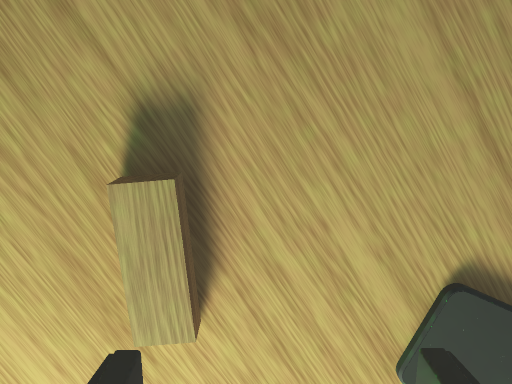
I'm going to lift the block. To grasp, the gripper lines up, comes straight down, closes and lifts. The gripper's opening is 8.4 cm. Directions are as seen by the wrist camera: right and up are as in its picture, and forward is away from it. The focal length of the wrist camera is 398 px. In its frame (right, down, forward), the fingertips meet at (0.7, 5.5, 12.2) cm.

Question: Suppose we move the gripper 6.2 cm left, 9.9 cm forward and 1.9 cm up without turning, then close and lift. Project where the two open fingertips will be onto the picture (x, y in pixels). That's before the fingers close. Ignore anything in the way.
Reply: (81, 257) and (232, 256)

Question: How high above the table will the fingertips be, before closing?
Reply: 0.3 cm

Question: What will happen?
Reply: It's held firmly, and lifts cleanly.

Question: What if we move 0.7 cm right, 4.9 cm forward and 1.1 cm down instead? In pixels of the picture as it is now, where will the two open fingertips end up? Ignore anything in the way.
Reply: (191, 346) and (387, 345)
